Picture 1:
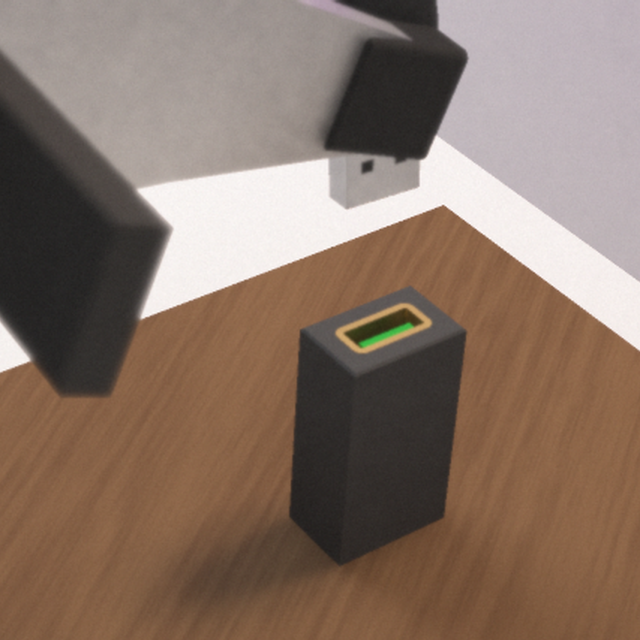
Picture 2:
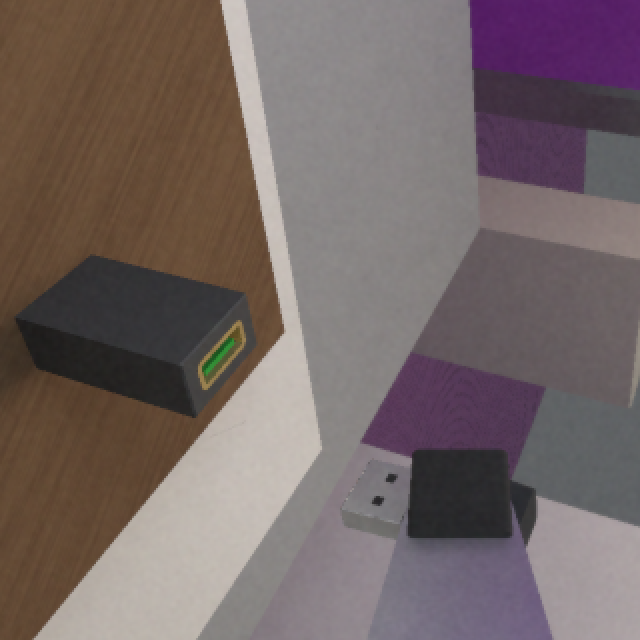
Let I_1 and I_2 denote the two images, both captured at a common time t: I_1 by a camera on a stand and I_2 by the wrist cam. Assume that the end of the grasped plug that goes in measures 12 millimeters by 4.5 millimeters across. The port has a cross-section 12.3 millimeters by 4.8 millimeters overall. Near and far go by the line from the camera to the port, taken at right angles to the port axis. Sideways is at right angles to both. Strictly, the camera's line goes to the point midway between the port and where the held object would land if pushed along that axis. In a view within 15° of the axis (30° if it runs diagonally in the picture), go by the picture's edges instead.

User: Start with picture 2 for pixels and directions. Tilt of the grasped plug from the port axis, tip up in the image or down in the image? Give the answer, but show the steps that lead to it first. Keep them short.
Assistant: Tip at [357, 491]
30 mm back along its center line: [520, 531]
If it were straight, that would be at [520, 544]
The difference has a component of 12.9 px up in the image
At about 6.49 px/mm, that's 12.9 / 6.49 = 2.0 mm
Its back end leans asin(2.0 / 30) = 4° that way, so its tip points down in the image
Answer: down

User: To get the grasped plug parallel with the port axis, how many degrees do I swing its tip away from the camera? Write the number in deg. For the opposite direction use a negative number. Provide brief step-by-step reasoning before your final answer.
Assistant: If it were straight, the grasped plug would be seen about 70° from end-on
It's seen about 65° from end-on
Its back end leans 70 - 65 = 5° toward the camera, so its tip points away from the camera
Answer: -5
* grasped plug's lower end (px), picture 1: [374, 192]
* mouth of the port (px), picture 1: [383, 328]
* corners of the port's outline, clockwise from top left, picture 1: [341, 333], [405, 307], [425, 323], [361, 349]
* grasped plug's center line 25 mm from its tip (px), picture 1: [376, 20]
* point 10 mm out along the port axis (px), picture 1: [388, 274]
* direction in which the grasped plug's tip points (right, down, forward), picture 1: [0.03, 0.84, 0.54]
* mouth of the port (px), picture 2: [222, 354]
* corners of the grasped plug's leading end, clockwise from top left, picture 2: [371, 458], [374, 476], [343, 527], [339, 508]
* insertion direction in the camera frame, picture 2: [-0.93, -0.19, 0.31]
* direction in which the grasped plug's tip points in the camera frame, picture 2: [-0.93, -0.10, 0.36]
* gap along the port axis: 34.6 mm
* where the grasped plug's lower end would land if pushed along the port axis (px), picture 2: [193, 438]
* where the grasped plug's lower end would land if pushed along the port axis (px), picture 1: [357, 391]

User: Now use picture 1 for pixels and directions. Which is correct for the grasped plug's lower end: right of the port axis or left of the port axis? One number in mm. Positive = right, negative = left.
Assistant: -3.0

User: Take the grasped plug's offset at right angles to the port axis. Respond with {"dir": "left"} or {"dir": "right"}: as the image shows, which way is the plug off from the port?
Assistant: {"dir": "left"}

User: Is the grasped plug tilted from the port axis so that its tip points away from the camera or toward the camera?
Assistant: toward
